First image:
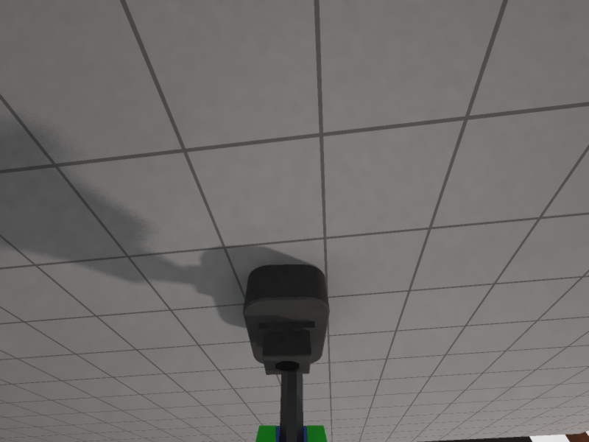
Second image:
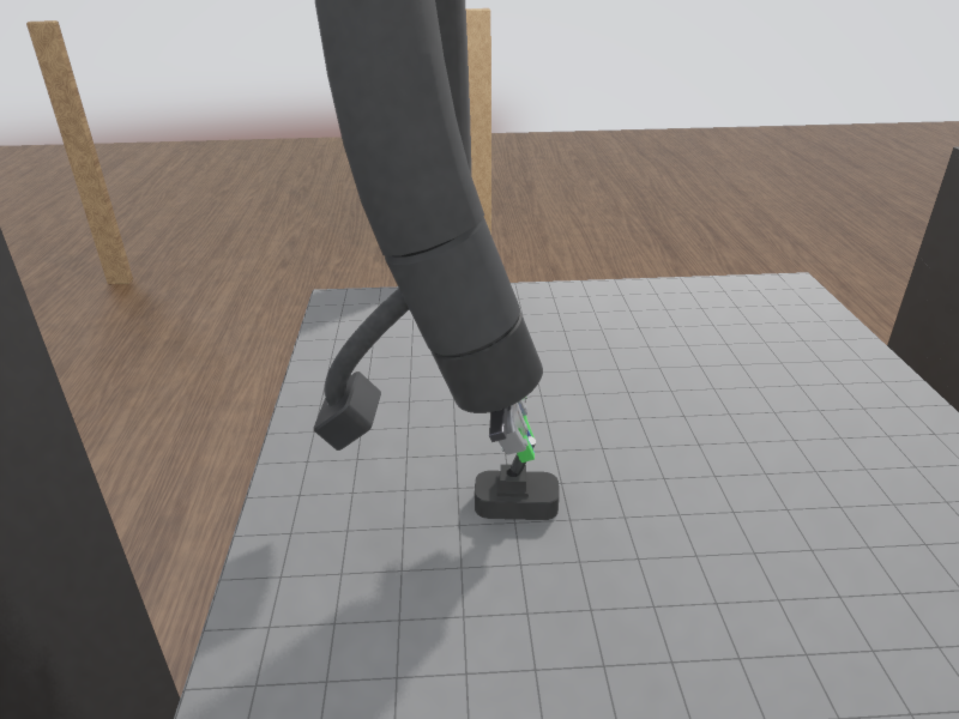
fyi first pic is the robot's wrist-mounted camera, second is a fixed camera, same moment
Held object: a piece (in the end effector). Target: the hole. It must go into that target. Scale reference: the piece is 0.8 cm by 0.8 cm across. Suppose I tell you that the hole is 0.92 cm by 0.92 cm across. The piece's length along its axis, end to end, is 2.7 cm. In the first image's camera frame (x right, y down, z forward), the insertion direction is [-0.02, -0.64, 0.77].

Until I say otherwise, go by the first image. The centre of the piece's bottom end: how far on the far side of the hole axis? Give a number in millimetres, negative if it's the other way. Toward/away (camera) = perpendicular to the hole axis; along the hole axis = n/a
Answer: +2
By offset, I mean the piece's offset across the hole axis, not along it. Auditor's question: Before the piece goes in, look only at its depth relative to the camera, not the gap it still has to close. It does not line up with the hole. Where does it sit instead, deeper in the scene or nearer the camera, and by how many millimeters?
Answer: Deeper in the scene, 2 mm
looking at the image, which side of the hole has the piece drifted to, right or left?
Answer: right
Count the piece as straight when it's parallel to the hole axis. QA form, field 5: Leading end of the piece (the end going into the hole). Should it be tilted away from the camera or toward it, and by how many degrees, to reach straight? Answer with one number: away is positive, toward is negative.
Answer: 19.2°
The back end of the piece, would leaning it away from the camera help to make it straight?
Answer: No
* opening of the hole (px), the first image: [287, 365]
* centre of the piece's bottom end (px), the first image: [292, 372]
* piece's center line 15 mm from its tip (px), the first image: [291, 422]
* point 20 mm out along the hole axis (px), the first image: [287, 434]
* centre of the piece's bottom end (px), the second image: [516, 469]
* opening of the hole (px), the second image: [513, 472]
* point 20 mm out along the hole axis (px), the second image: [513, 449]
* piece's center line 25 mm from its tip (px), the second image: [529, 442]
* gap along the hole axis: 2 mm
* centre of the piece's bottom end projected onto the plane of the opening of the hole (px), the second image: [516, 470]
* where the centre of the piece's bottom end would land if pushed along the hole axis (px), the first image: [292, 367]
